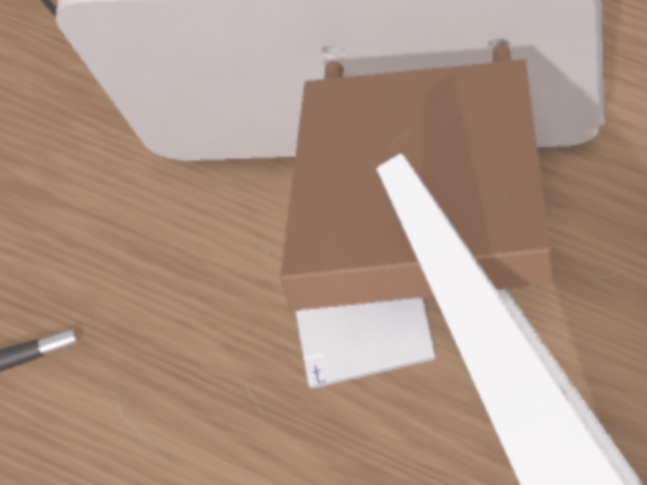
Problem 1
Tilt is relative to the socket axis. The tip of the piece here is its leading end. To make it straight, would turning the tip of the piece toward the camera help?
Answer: Yes
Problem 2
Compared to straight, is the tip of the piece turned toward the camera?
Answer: No
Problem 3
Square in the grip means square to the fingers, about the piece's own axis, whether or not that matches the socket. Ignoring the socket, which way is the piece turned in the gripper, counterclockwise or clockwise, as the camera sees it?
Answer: It's turned clockwise in the gripper.
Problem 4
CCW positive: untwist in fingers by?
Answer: +5°
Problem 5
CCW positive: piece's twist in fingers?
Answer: -5°
